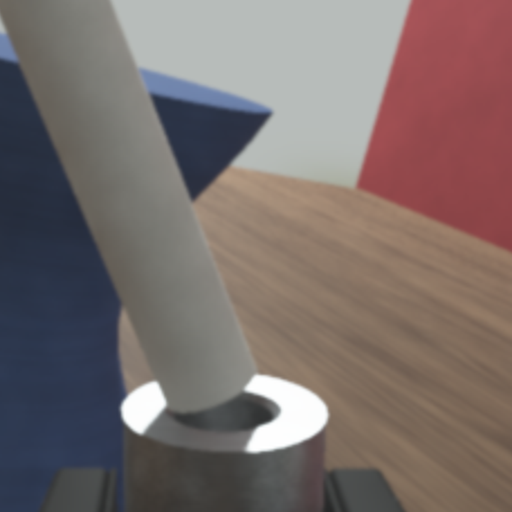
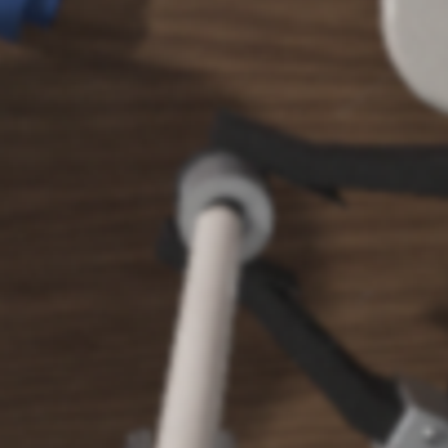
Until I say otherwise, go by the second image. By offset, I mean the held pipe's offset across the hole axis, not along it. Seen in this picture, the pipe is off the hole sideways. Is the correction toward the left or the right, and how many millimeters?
Toward the right, 1.5 mm

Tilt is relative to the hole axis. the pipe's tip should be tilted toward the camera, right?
no

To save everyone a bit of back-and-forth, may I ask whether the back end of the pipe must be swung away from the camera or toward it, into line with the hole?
Toward

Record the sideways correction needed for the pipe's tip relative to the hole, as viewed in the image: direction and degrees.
Left, 9°
